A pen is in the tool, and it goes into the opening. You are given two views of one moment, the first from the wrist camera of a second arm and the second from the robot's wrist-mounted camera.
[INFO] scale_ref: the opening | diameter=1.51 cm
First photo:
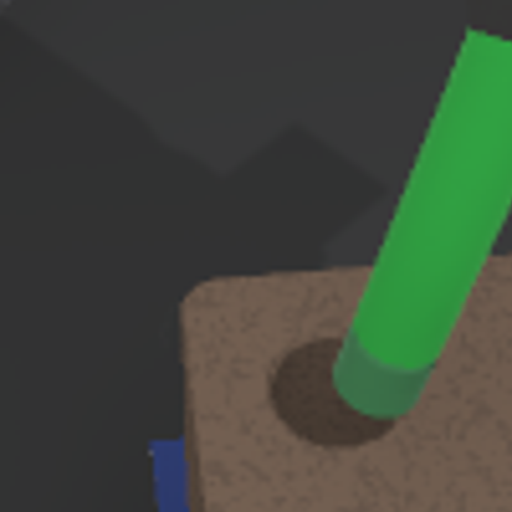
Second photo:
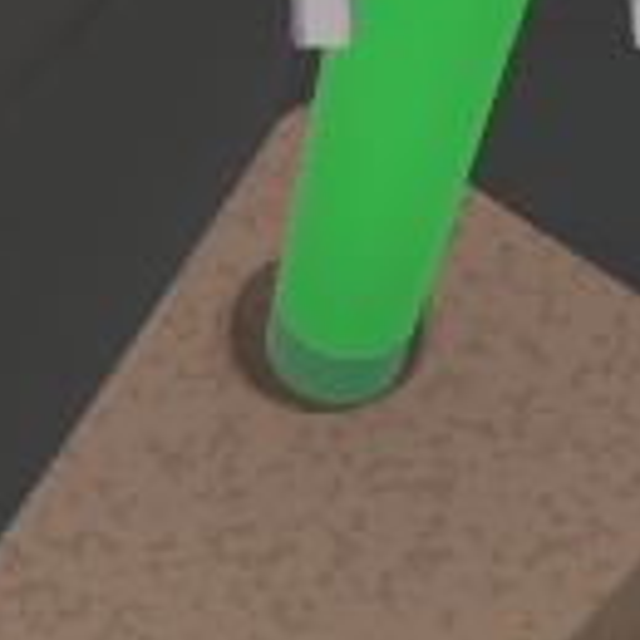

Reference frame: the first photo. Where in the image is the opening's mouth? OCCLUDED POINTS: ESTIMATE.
[337, 386]
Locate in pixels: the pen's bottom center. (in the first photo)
[374, 386]
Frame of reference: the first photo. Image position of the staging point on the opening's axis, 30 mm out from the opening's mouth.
[357, 217]
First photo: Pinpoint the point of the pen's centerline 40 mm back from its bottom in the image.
[487, 127]
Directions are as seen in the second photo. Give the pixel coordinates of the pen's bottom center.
[333, 347]
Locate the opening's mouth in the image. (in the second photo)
[325, 321]
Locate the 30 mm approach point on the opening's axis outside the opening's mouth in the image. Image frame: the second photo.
[292, 84]
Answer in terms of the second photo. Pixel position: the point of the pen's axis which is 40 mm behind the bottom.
[412, 60]
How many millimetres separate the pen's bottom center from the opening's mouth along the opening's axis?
3.2 mm
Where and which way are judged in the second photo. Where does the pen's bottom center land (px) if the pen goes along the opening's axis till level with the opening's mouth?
[336, 368]
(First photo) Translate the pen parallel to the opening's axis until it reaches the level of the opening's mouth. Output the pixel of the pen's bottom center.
[371, 402]
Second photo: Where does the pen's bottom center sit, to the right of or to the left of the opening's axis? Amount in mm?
Right, 0.4 mm
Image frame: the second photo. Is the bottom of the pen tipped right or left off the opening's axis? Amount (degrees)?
Left, 10°
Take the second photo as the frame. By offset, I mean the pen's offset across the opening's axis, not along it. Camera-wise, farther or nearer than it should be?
Nearer
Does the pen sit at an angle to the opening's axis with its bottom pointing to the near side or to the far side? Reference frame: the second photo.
Far side
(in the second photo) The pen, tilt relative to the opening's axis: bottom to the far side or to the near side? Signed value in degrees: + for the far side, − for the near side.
7
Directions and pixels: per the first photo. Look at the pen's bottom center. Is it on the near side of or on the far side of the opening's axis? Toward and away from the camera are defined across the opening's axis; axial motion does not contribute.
Near side
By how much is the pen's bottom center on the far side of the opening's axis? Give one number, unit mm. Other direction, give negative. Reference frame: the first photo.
-1.5
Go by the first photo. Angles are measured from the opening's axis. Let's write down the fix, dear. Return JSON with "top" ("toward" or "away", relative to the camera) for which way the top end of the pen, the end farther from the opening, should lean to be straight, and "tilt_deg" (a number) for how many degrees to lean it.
{"top": "toward", "tilt_deg": 6}
